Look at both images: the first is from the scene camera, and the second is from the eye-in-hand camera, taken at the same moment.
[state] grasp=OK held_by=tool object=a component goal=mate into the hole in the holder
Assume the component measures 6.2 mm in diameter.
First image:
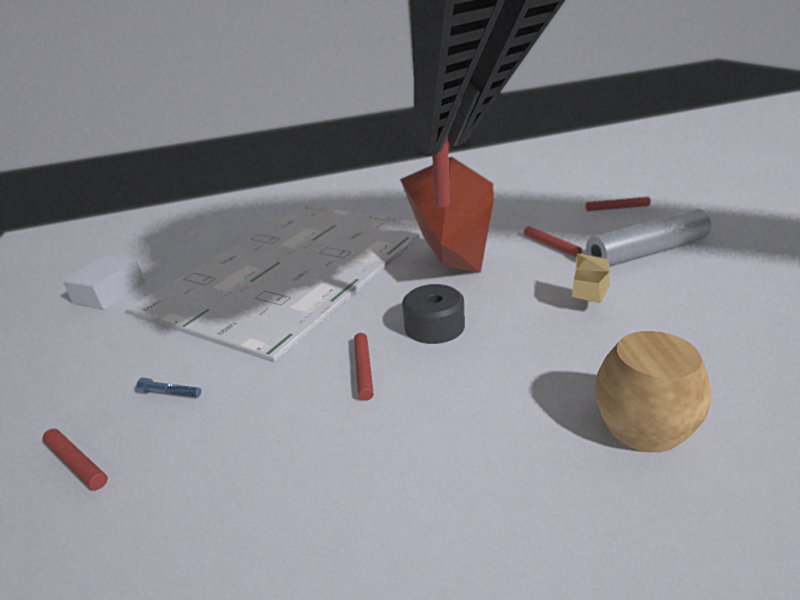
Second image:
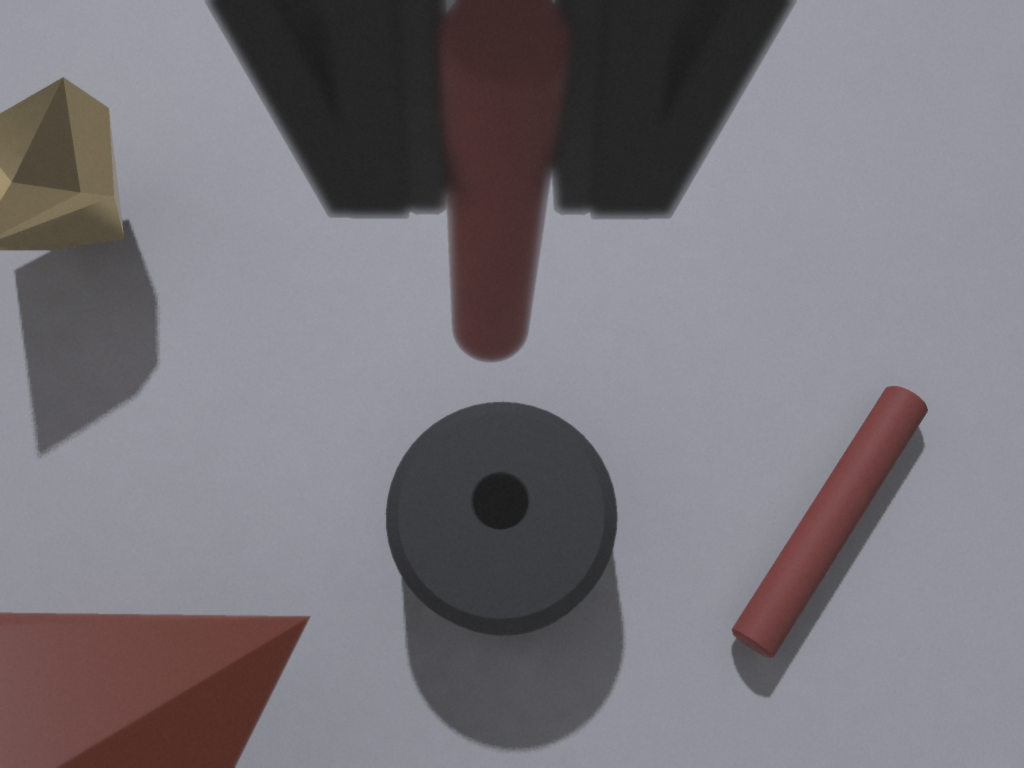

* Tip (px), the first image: (442, 204)
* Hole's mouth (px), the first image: (434, 298)
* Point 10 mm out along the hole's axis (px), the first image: (433, 279)
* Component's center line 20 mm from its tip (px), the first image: (440, 155)
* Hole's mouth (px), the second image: (500, 501)
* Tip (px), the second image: (490, 327)
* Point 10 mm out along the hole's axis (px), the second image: (498, 489)
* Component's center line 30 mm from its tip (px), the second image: (500, 135)
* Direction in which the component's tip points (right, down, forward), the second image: [-0.03, 0.31, 0.95]
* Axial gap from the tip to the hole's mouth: 47 mm
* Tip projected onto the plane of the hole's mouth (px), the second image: (501, 437)
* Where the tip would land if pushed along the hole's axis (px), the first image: (447, 304)
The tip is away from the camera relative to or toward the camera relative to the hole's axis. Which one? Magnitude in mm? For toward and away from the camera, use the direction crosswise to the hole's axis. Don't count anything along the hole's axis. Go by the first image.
Toward, 6 mm
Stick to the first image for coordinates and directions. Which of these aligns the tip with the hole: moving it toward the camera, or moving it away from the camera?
Away
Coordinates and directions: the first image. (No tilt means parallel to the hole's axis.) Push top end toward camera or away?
away
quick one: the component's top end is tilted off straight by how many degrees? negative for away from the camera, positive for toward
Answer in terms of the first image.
+5°
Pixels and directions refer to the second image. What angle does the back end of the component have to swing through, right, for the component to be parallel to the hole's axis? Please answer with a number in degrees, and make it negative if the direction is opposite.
-3
